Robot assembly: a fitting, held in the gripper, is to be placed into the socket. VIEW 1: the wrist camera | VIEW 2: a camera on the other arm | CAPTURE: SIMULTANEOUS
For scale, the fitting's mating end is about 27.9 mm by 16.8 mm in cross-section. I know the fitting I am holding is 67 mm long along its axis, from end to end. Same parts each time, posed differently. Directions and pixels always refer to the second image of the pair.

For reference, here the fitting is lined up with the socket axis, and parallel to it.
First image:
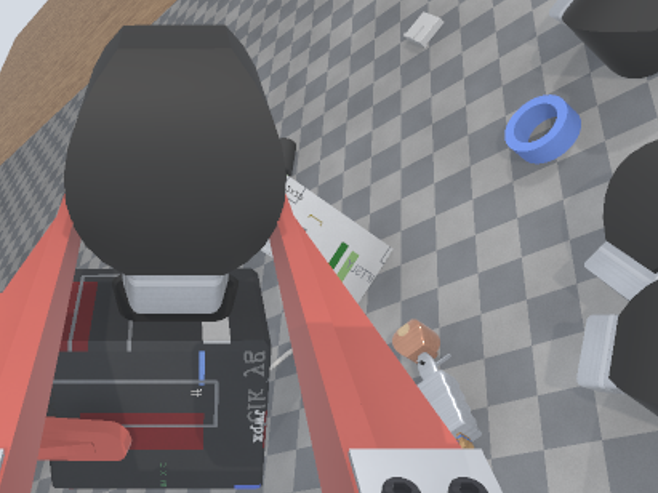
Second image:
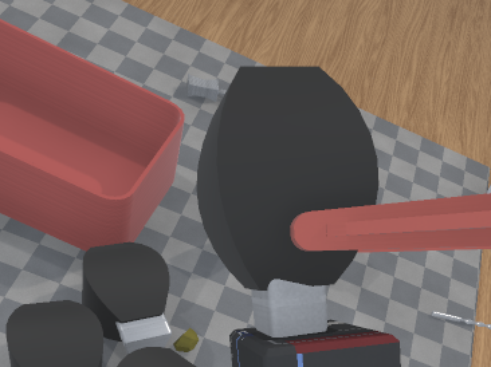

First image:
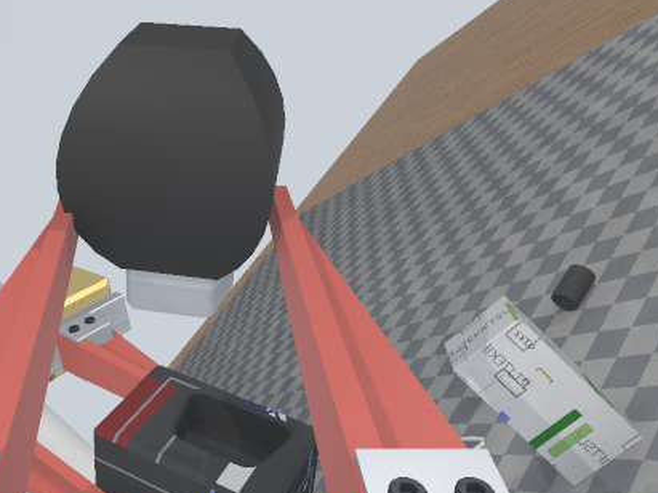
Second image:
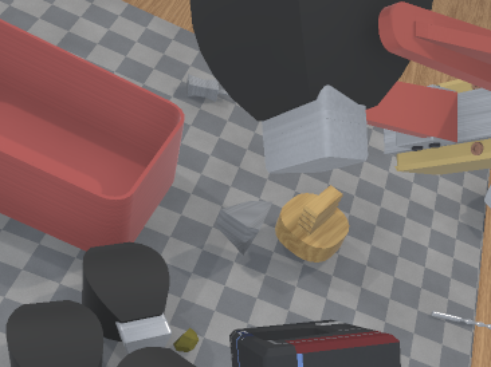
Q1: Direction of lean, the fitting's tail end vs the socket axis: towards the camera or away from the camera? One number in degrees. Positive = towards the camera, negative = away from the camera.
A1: 0
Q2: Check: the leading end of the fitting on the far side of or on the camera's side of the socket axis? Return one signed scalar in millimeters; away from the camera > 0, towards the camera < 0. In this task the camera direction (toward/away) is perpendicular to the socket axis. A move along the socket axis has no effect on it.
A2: -11.3
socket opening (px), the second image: [291, 331]

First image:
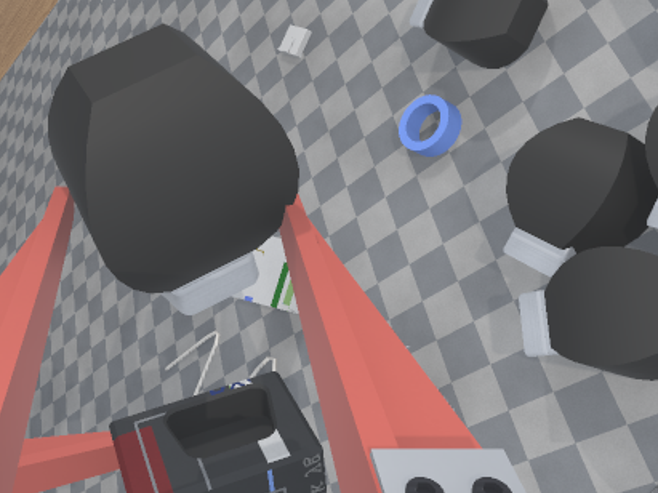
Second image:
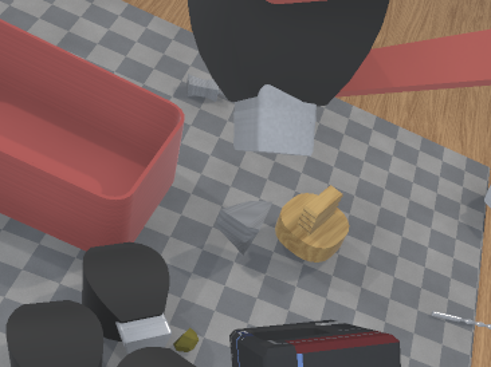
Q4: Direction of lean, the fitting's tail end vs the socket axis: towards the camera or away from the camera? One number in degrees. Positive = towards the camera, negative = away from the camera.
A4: 8
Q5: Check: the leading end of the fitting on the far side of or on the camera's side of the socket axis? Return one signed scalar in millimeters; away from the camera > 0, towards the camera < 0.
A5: 3.2
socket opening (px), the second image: [291, 331]

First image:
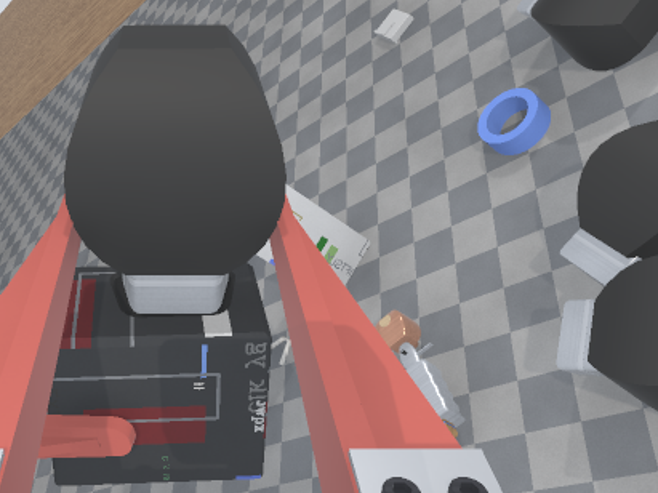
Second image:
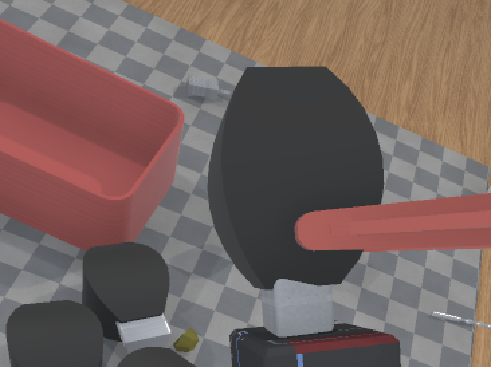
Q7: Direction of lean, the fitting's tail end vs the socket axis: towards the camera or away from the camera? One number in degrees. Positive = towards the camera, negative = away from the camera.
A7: 0
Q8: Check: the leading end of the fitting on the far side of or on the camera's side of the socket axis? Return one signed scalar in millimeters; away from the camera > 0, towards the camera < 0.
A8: 0.8
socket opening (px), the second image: [291, 331]

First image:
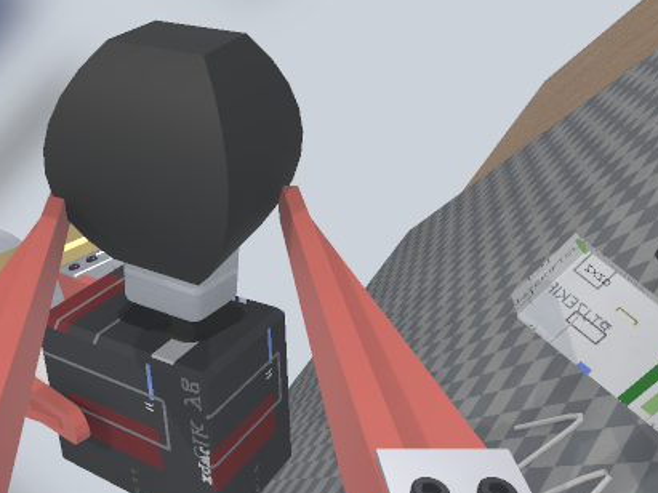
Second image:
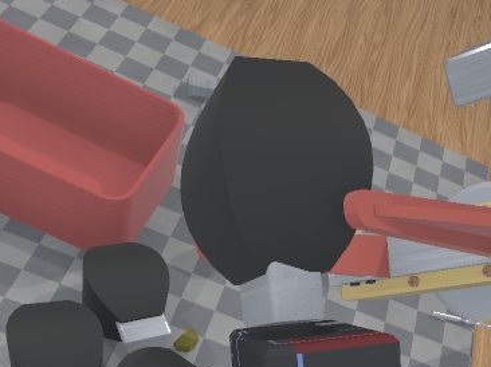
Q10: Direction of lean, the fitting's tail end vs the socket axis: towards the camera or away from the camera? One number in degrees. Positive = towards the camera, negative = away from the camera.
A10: -7
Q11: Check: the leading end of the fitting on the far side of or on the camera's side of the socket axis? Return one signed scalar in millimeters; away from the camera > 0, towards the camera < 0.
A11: -2.9
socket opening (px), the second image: [291, 331]
